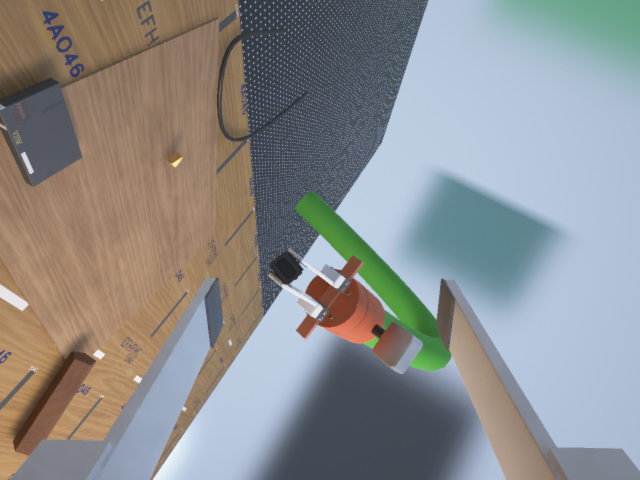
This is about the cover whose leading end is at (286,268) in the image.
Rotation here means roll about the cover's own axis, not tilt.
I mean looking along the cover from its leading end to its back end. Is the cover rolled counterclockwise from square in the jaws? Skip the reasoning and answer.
no
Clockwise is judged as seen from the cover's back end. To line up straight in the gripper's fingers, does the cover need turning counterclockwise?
no
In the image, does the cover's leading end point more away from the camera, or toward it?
toward
